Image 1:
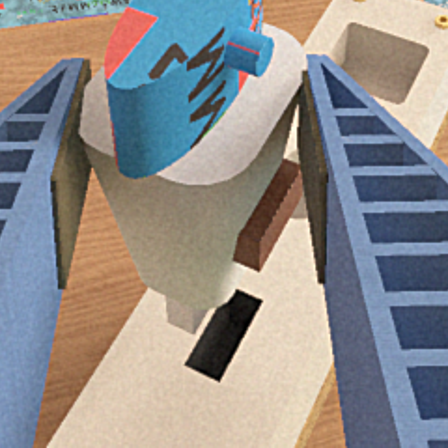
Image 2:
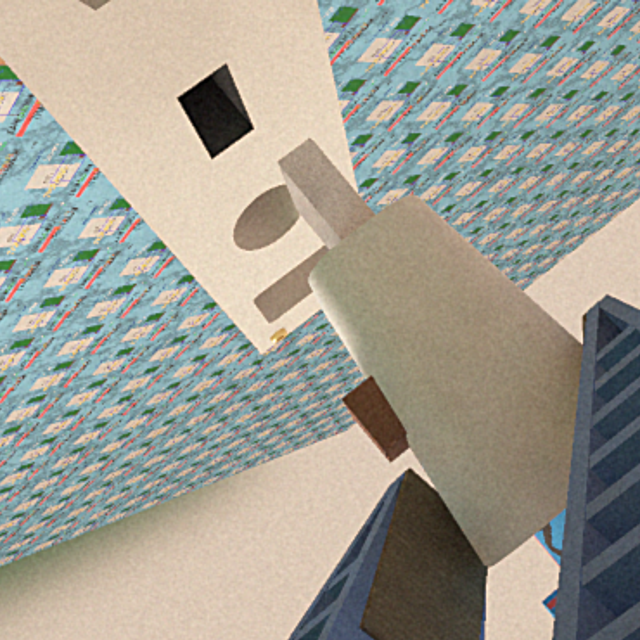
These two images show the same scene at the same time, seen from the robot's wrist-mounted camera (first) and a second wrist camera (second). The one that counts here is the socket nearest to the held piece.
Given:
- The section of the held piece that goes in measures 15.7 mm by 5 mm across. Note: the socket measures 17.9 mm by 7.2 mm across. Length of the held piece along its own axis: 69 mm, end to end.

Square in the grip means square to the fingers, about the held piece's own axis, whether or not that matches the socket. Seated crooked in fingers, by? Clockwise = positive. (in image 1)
+28°

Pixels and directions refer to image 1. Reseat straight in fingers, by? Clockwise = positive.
-28°

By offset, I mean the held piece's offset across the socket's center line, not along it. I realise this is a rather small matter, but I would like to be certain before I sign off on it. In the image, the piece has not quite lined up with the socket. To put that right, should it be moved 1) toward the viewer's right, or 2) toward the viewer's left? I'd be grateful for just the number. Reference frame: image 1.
1

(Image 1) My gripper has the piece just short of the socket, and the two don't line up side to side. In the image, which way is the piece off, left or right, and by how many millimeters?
Left, 3.7 mm

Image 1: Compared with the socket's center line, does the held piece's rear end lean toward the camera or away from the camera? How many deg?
0°

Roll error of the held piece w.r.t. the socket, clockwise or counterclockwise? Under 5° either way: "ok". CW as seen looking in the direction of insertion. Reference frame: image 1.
ok
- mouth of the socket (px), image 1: (224, 332)
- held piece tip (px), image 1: (202, 293)
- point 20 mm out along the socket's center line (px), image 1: (223, 267)
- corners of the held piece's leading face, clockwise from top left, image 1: (210, 255), (234, 265), (194, 335), (169, 323)
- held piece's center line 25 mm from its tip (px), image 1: (198, 204)
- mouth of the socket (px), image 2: (218, 114)
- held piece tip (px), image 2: (302, 174)
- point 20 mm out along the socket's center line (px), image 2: (320, 237)
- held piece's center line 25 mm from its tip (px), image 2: (430, 329)
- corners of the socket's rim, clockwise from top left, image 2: (176, 97), (226, 62), (254, 129), (211, 159)
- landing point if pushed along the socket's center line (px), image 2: (234, 92)
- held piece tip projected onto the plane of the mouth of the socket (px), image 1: (204, 335)
